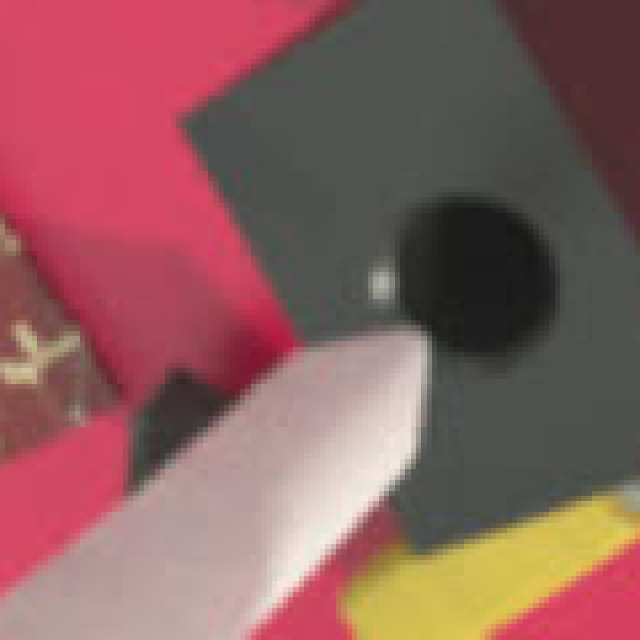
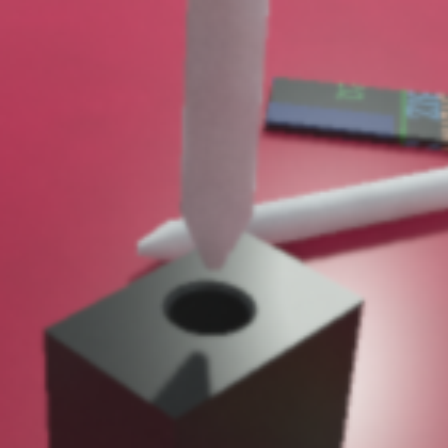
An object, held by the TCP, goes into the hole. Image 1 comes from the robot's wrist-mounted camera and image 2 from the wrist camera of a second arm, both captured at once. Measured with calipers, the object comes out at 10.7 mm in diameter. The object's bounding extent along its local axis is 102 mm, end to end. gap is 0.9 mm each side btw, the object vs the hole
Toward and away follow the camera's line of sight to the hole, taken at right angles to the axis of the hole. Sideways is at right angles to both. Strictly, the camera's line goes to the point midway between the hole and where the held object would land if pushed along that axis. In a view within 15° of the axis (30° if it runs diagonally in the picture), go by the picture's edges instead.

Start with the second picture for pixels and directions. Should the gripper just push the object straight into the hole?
Yes. It's lined up and straight, so push it straight in.
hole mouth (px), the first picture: (464, 287)
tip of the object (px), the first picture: (409, 345)
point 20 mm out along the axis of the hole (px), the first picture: (323, 441)
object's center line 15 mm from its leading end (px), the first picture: (292, 467)
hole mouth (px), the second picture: (209, 307)
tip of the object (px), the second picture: (213, 265)
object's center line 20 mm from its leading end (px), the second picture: (220, 147)
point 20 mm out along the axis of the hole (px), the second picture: (216, 195)
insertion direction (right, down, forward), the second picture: [-0.08, 0.80, 0.59]
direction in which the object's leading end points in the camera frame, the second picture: [-0.08, 0.80, 0.59]
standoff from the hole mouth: 8.0 mm
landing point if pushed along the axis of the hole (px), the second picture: (211, 308)
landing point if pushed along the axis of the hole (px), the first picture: (459, 288)
